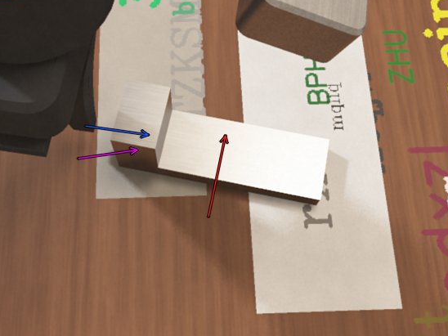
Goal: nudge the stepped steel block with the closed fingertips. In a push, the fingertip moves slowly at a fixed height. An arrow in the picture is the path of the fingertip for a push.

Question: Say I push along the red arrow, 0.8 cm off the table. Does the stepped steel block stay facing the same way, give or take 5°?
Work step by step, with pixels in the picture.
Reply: The push goes from [208, 216] to [225, 135].
In the picture, it goes mostly up.
The center of mass is at [196, 143].
The push's line passes right of the center of mass.
Pushing up, right of the center of mass, turns it counterclockwise.
Answer: No
